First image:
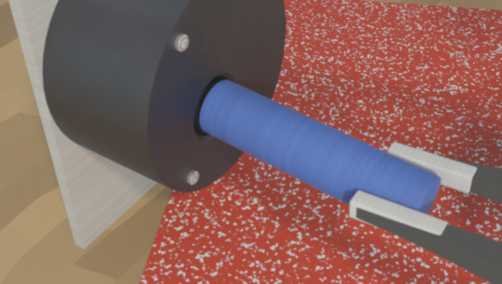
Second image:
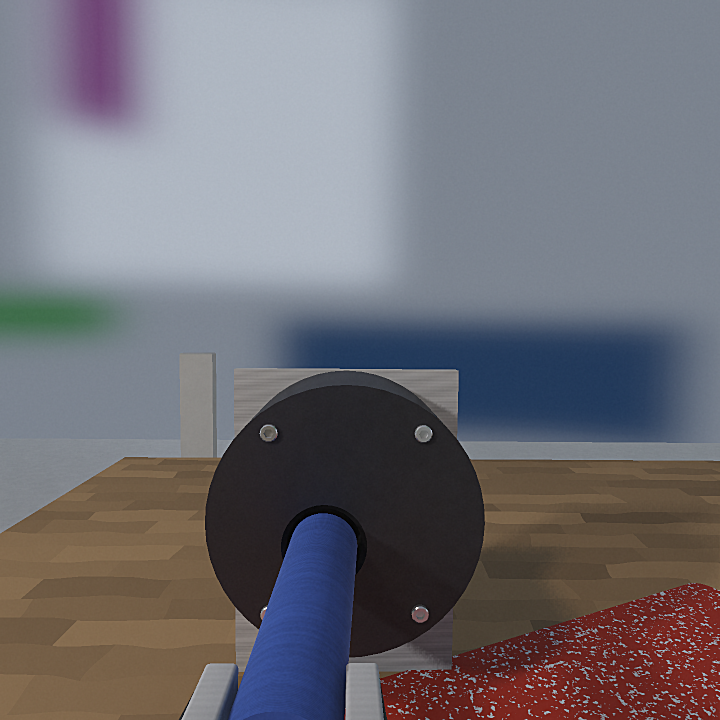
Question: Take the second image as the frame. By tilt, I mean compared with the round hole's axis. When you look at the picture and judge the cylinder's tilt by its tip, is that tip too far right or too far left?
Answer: The tip is too far right.
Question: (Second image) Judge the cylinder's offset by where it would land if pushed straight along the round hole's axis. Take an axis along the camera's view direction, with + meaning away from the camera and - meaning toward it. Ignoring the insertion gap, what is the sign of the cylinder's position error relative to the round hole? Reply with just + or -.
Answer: -
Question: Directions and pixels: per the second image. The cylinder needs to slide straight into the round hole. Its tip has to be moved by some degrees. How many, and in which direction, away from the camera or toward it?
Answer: 3 degrees, away from the camera.
